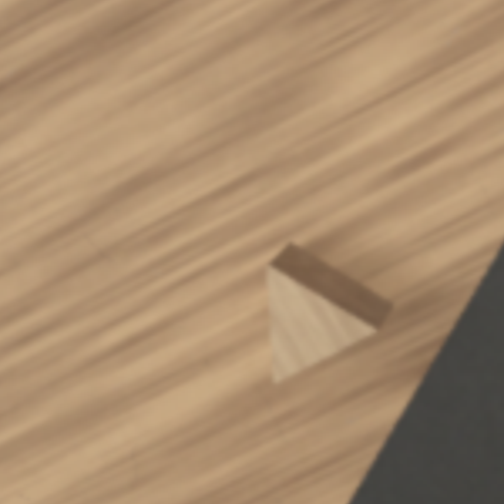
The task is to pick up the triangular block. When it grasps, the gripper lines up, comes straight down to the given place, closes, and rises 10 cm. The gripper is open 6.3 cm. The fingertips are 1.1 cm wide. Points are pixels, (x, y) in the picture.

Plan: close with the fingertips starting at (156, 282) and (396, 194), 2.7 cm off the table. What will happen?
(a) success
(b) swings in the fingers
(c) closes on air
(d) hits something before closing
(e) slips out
c
